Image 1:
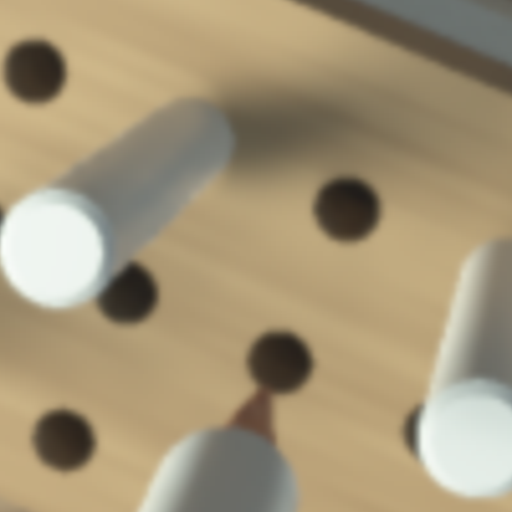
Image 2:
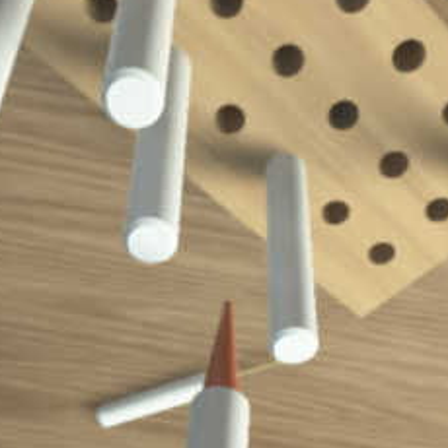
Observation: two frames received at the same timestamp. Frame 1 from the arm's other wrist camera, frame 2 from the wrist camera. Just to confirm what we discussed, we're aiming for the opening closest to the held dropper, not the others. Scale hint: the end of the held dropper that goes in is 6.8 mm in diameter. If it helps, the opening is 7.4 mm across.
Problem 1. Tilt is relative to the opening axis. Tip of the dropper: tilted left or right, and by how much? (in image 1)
Left by 3°
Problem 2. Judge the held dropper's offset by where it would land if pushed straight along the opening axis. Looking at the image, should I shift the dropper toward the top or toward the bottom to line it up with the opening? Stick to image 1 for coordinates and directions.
Shift it toward the top of the image.
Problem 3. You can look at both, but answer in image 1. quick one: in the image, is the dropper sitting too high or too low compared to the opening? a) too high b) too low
b
